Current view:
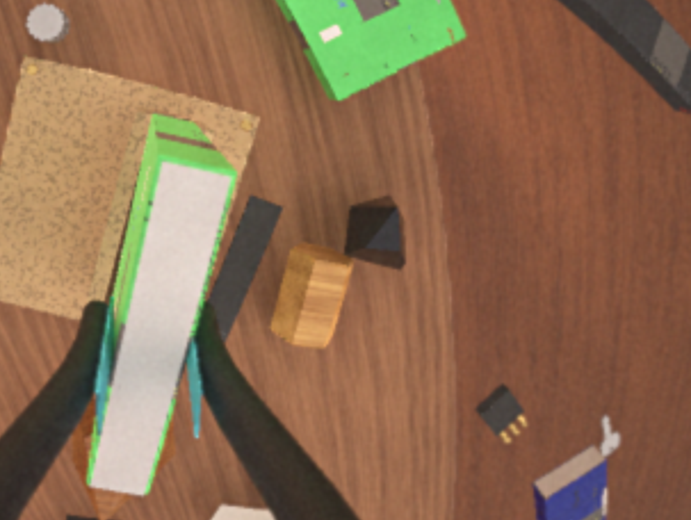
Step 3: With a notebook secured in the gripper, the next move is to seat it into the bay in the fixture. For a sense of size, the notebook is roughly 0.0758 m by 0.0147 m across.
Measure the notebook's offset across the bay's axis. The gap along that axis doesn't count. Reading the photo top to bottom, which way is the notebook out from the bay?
Toward the top
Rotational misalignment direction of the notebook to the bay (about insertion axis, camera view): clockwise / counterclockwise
counterclockwise
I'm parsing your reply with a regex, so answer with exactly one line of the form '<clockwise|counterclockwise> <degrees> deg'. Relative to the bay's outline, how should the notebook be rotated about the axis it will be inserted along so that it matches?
clockwise 3 deg
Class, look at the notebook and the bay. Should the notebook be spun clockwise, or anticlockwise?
clockwise
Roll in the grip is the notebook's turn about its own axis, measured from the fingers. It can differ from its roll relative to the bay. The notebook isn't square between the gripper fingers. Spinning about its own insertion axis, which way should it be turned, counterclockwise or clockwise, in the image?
counterclockwise
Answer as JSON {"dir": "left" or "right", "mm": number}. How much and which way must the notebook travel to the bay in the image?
{"dir": "left", "mm": 2.3}
